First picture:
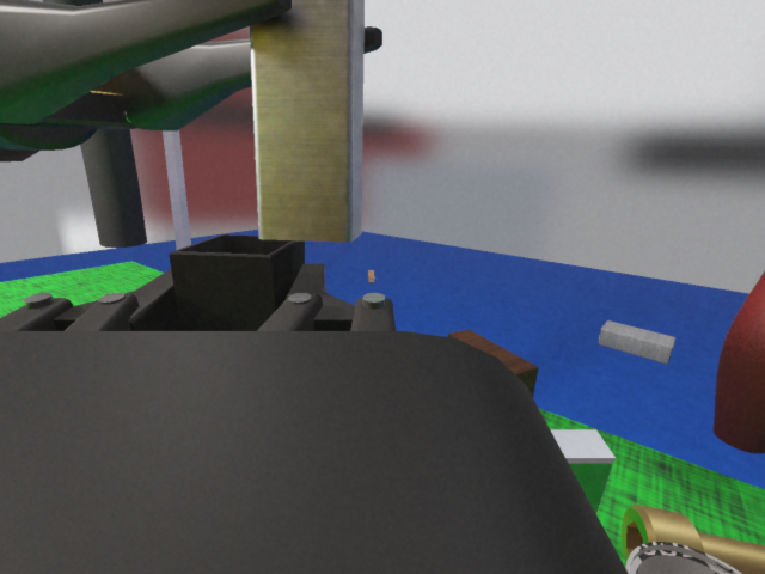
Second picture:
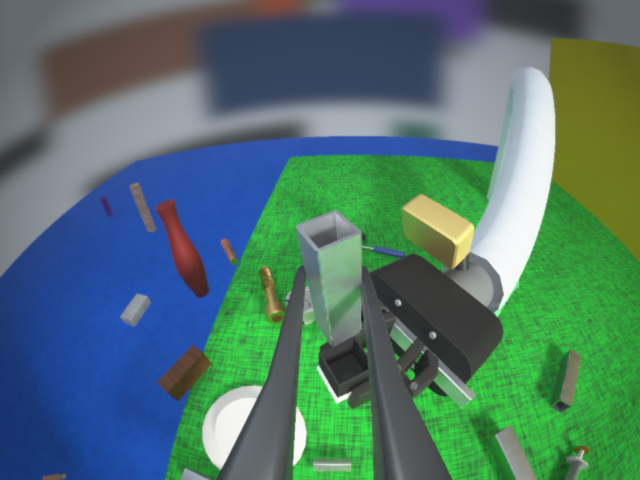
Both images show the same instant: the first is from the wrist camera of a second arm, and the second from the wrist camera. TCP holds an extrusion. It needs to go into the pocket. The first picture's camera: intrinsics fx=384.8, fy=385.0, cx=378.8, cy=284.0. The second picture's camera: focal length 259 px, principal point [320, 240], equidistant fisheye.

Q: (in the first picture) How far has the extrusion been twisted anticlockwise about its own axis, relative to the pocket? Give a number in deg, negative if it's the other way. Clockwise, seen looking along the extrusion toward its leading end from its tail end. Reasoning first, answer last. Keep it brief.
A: Across its leading end, its midline runs from [272, 234] to [357, 237]
Matched to the pocket, that would run from [273, 234] to [357, 237]
So it's rolled about 2° anticlockwise
Answer: 2
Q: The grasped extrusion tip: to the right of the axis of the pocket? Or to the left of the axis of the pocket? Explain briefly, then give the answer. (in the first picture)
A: Leading end at [314, 236], pocket at [242, 243]
Gap along the axis ≈ 3.5 mm
Pushed straight in, it lands at [315, 250]
Its miss has a component of 71.7 px to the right
Scale that way ≈ 4.2 px/mm
Offset = 71.7 / 4.2 = 17.1 mm
Answer: right
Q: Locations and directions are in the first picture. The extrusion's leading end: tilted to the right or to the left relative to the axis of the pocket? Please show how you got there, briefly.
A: Leading end at [314, 236]
30 mm back along its center line: [313, 97]
If it were straight, that would be at [309, 94]
The difference has a component of 4.5 px to the right
At about 4.74 px/mm, that's 4.5 / 4.74 = 0.9 mm
Its tail end leans asin(0.9 / 30) = 2° that way, so its leading end points to the left
Answer: left
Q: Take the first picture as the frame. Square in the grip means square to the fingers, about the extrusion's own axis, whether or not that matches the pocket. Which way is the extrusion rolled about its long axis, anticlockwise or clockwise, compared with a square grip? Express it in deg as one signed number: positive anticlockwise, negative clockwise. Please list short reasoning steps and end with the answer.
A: Across its leading end, its midline runs from [272, 234] to [357, 237]
Square in the fingers, that would run from [284, 233] to [348, 239]
So it's rolled about 29° anticlockwise
Answer: 29
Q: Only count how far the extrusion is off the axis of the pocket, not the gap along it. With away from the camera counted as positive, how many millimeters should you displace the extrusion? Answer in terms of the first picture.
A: 12.1 mm
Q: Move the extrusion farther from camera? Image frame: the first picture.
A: Yes
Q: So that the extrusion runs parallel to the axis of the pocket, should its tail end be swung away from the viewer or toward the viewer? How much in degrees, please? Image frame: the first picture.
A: 4° toward
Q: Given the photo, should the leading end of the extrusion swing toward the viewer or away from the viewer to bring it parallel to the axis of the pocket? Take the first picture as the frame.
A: away
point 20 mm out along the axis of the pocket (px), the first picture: [235, 161]
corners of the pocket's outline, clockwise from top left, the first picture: [177, 251], [223, 235], [297, 237], [267, 254]
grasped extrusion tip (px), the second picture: [338, 327]
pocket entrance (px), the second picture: [347, 360]
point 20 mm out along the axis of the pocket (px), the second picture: [348, 342]
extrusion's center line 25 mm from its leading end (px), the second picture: [335, 302]
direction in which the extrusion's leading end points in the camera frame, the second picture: [0.11, 0.77, 0.63]
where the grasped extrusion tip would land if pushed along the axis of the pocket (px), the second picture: [338, 330]
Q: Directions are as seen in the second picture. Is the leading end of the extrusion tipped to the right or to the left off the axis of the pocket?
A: right
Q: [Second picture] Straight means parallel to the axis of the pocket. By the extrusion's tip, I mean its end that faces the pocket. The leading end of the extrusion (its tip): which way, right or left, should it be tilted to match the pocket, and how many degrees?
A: Left, 4°
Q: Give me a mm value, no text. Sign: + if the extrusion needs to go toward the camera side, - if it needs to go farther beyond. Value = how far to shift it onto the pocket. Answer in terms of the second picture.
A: 19.9
